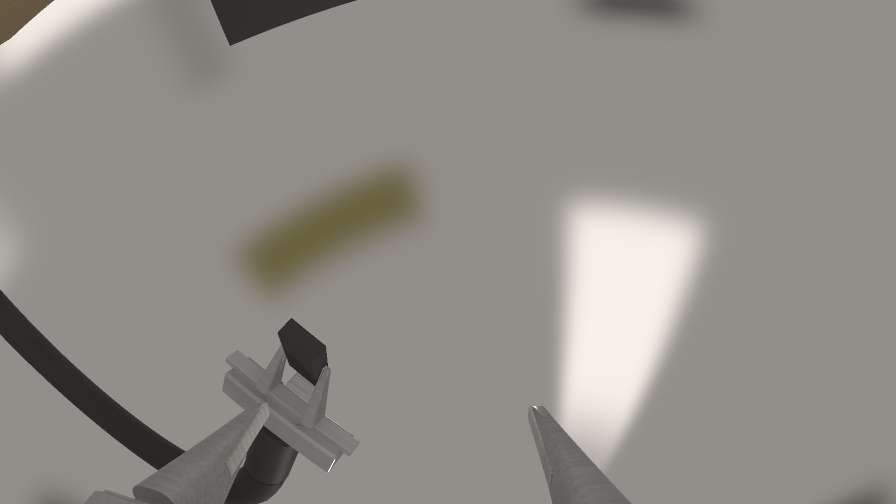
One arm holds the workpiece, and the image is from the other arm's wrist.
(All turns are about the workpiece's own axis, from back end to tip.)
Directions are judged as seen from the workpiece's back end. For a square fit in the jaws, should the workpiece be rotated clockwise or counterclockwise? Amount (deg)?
Clockwise, 3 degrees
